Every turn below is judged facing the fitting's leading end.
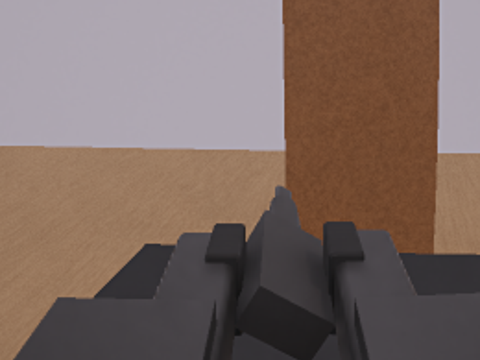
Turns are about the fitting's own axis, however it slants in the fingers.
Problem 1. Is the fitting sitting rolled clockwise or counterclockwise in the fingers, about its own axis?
counterclockwise
